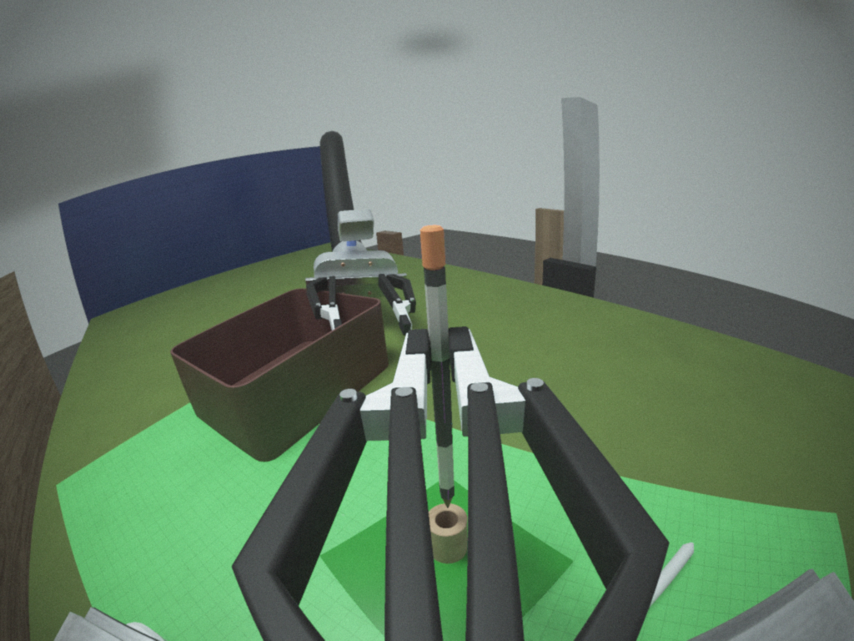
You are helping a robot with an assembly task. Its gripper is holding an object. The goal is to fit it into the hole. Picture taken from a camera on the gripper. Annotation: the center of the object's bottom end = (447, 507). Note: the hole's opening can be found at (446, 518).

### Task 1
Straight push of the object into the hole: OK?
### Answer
Yes. It's lined up and straight, so guide it straight in.
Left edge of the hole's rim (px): (435, 519)
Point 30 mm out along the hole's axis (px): (444, 485)
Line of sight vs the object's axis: 37°
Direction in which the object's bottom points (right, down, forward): [0.07, 0.91, 0.40]
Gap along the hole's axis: 11.2 mm
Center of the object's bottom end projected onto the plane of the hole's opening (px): (448, 519)
